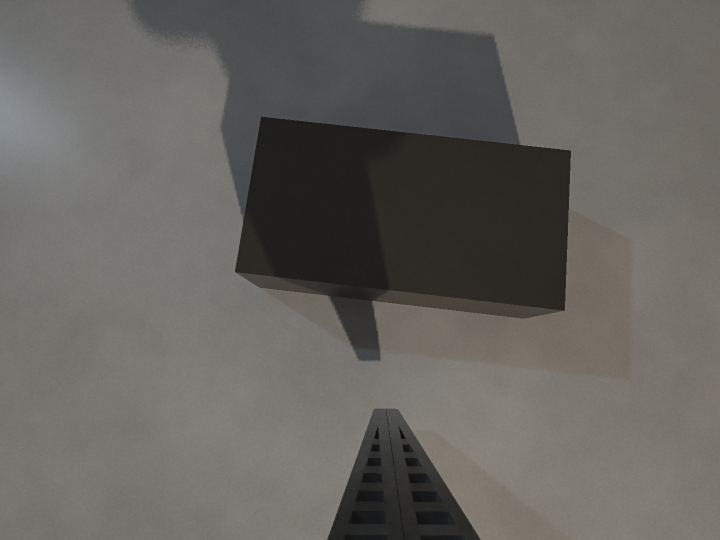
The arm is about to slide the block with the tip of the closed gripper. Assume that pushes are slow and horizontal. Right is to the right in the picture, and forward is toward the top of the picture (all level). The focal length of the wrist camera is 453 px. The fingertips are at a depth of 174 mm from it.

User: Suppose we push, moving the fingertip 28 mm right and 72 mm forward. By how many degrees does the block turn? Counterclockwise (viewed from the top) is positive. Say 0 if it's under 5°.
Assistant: 26

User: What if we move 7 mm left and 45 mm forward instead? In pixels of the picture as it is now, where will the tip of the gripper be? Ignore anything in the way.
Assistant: (367, 299)

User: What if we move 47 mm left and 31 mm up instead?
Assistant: (243, 430)
